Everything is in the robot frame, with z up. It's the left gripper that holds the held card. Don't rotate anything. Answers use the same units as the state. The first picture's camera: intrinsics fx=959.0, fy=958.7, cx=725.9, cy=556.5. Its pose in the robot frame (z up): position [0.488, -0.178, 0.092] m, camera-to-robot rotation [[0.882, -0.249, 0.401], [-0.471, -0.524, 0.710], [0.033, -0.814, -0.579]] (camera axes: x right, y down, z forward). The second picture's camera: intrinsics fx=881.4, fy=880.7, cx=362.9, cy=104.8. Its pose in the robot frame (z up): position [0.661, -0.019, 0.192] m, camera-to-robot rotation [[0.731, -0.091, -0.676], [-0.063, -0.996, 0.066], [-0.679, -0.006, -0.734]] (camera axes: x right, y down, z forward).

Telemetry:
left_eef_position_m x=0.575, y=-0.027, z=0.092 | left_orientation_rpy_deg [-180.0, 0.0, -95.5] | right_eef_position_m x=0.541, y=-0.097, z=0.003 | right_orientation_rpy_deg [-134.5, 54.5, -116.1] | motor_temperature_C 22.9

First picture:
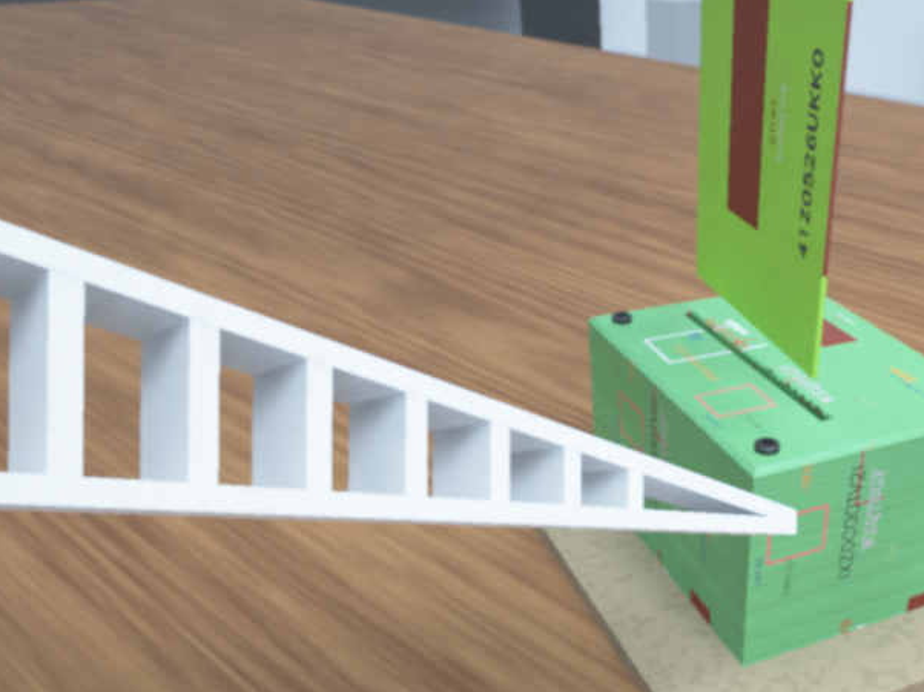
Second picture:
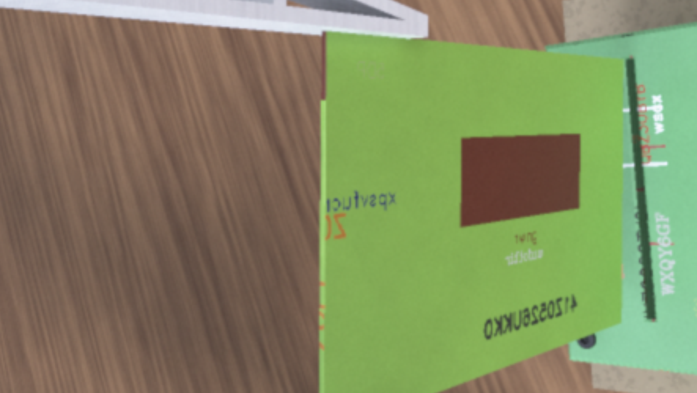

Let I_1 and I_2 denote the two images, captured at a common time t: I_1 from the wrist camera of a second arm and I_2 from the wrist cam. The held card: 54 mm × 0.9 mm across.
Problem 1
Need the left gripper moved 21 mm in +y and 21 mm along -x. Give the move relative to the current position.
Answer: x=-0.021, y=0.021, z=0.000
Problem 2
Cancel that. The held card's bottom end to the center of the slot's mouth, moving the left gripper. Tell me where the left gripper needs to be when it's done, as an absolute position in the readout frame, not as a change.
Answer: x=0.575, y=-0.027, z=0.084
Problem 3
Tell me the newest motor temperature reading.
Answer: 22.9 C
